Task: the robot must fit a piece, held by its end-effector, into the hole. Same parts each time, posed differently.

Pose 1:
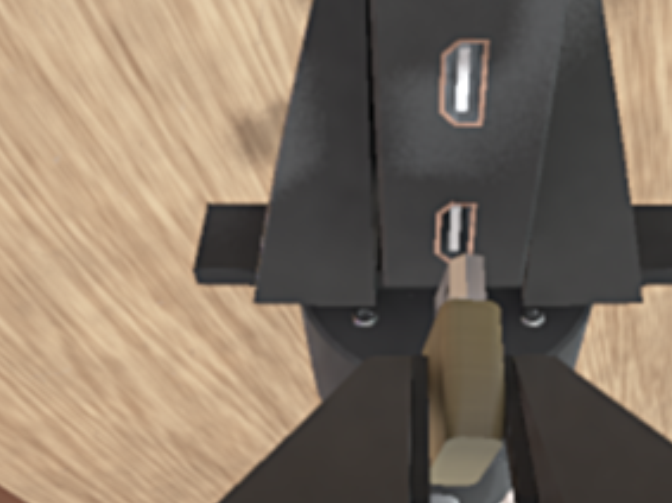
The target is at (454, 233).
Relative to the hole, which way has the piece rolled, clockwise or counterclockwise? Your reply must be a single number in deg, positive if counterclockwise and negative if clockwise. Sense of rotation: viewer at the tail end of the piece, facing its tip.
-11
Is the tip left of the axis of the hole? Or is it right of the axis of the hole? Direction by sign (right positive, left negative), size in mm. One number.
0
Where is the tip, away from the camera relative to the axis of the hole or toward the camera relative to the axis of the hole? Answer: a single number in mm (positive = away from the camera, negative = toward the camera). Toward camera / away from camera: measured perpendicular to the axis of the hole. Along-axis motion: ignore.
-3

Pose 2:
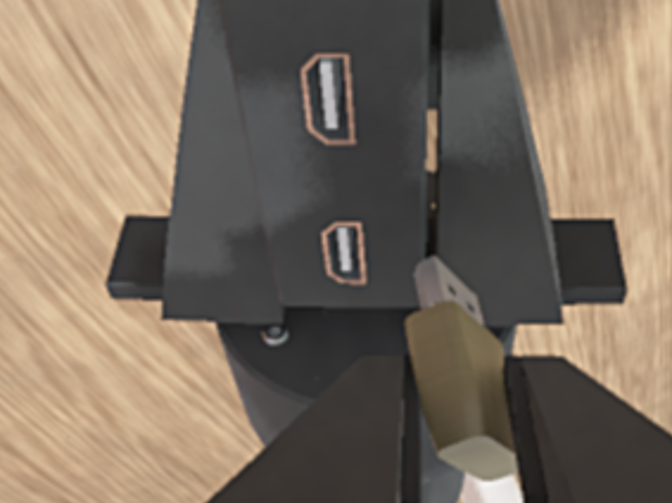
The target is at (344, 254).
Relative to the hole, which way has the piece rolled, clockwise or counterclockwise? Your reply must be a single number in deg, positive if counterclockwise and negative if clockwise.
29
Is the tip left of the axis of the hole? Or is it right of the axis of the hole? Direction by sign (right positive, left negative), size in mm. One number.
15
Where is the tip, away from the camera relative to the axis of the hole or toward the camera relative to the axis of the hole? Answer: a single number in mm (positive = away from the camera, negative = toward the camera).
-1

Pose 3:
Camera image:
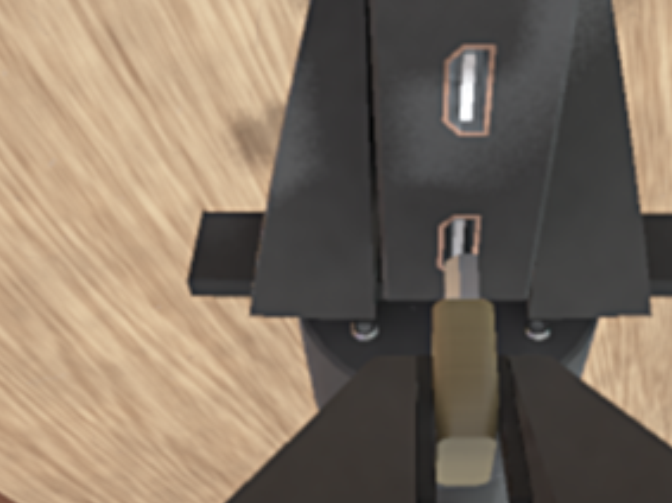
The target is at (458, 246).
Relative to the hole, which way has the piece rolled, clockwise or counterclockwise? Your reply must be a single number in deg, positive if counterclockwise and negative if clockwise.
0
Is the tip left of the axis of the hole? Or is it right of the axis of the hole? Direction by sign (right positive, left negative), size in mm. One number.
0
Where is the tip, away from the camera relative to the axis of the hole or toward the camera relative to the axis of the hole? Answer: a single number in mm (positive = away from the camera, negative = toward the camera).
0

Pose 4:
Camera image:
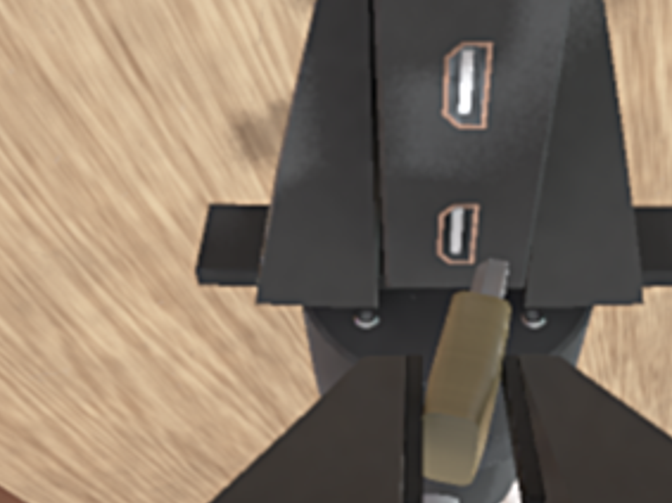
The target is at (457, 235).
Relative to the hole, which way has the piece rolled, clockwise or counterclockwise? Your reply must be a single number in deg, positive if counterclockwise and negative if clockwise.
0
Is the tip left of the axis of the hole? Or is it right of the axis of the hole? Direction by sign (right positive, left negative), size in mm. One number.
5
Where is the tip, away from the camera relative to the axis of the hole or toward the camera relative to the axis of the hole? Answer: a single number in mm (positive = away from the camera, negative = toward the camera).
-1

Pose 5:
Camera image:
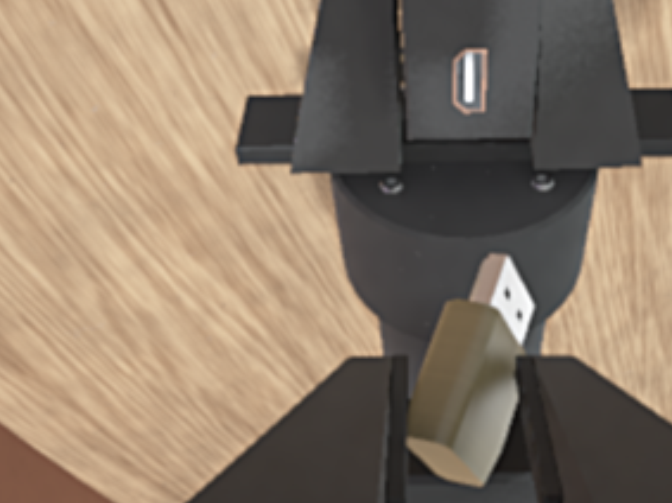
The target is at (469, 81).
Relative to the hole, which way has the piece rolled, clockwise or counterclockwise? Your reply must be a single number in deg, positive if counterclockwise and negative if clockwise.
20
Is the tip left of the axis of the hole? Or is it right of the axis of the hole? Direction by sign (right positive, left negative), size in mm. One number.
4
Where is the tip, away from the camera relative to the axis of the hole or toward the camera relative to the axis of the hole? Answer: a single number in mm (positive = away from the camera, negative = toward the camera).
-1

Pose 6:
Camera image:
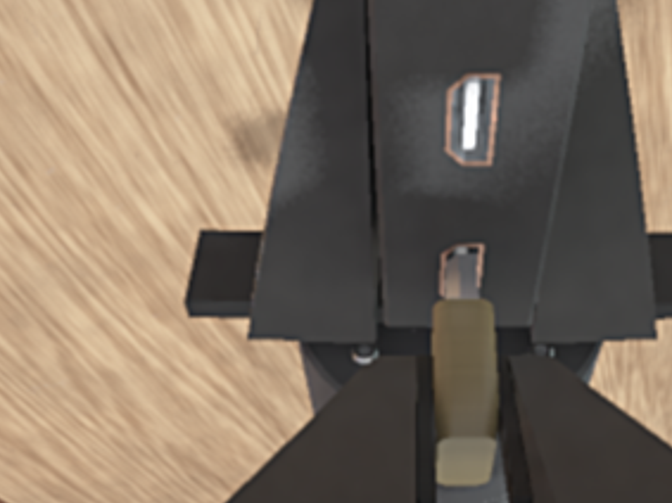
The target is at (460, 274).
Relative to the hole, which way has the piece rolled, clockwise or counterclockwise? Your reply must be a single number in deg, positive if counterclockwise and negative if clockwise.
0
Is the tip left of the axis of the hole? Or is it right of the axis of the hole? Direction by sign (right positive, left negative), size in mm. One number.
0
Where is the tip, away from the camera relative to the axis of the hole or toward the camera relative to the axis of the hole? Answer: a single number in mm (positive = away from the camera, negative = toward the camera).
0

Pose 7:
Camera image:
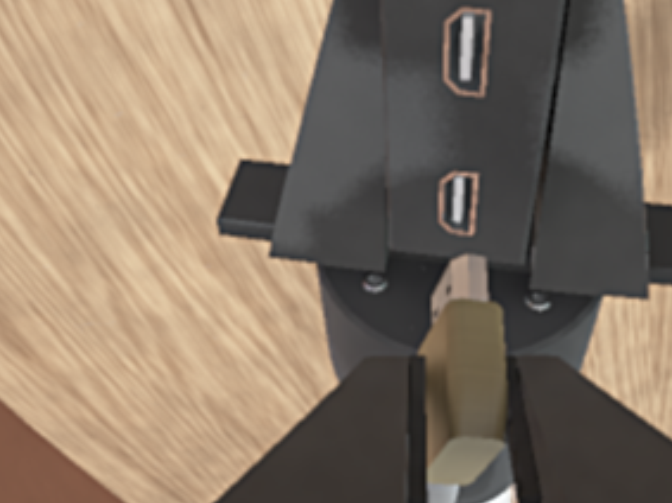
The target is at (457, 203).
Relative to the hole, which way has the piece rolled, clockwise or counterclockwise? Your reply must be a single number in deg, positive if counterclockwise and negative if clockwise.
-15
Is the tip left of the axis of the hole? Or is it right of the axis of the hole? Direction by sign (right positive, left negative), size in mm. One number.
1
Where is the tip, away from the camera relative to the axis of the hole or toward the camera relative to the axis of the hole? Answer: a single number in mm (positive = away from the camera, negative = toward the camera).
-3

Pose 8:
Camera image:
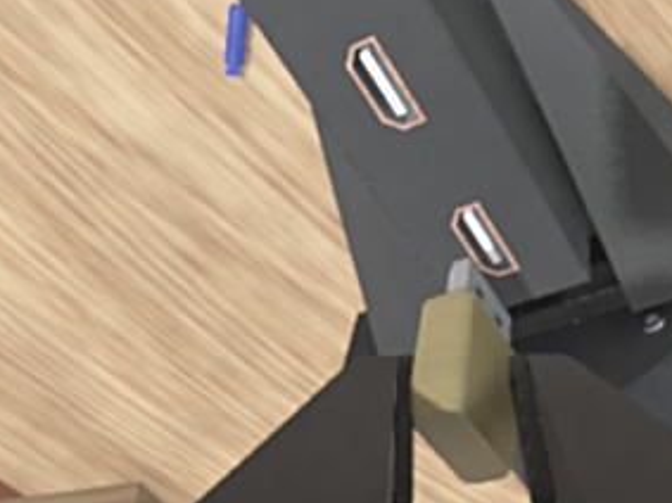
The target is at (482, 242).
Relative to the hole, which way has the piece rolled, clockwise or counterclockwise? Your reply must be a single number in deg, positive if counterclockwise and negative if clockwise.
0
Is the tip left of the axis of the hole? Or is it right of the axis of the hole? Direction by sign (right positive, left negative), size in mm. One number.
0
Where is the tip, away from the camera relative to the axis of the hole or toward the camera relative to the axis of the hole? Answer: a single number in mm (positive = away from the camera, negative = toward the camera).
0
